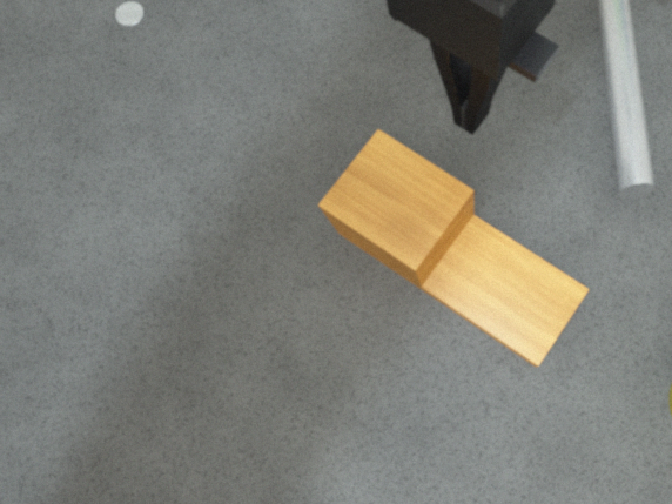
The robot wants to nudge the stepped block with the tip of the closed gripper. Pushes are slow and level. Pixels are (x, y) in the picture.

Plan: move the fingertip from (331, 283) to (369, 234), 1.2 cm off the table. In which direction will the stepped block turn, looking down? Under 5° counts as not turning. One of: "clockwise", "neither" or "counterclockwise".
clockwise
